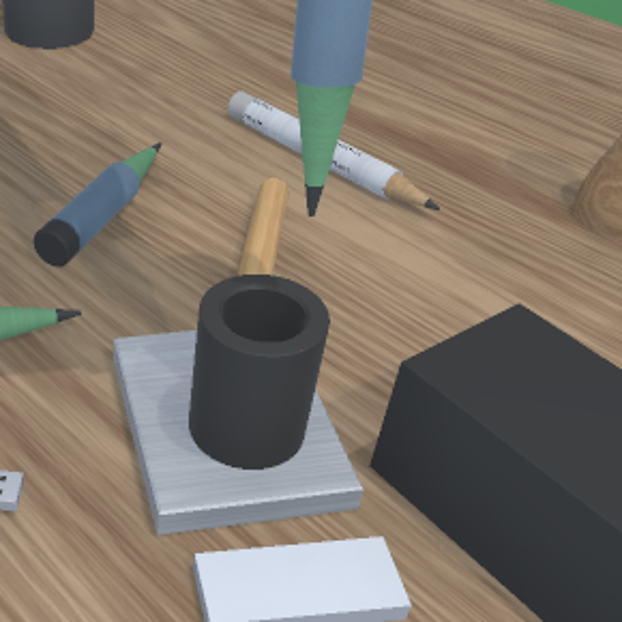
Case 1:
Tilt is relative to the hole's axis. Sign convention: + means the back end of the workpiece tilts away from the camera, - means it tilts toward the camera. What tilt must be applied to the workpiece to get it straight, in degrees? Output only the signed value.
-9
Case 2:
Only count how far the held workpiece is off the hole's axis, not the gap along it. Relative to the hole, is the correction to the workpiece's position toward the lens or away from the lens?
Toward the lens
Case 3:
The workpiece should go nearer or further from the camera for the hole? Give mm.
Nearer, 10 mm.
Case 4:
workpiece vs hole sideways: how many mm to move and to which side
8 mm, left
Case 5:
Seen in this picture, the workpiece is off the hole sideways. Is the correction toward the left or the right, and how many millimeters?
Toward the left, 8 mm
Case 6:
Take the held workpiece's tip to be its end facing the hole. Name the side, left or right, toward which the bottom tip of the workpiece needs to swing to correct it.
left
